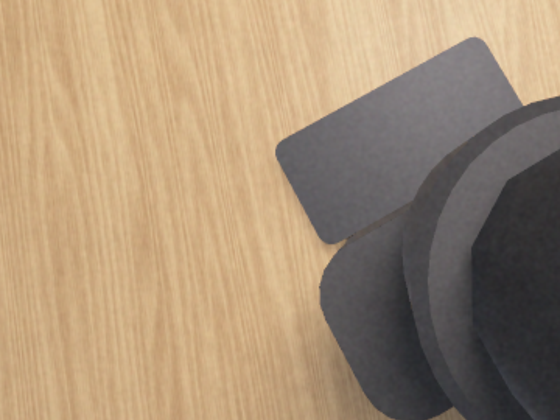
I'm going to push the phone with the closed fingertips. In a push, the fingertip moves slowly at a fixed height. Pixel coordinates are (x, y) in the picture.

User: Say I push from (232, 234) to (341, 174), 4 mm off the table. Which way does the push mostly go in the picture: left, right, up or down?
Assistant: right

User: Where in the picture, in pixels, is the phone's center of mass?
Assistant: (404, 138)

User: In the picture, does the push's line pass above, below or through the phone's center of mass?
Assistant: Through it

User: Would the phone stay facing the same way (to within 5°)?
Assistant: Yes.
